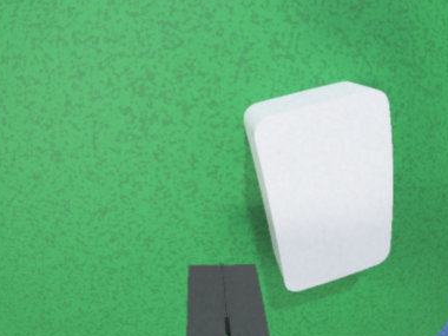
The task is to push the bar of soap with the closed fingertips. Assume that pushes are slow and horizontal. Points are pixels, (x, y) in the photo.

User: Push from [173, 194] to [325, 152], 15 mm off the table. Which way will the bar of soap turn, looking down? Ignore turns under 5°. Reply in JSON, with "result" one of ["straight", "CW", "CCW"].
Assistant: {"result": "CW"}
